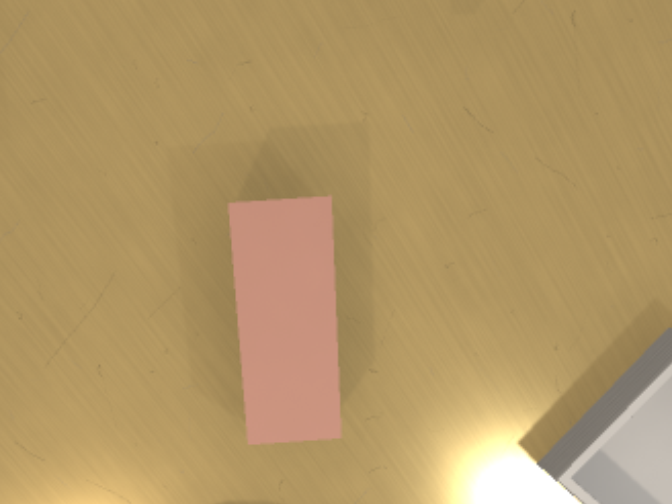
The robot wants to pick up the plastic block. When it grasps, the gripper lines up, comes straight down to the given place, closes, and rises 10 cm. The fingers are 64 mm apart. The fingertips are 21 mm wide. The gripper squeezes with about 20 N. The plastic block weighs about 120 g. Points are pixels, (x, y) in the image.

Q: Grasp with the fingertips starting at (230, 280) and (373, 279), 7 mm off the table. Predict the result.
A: It's held firmly, and lifts cleanly.
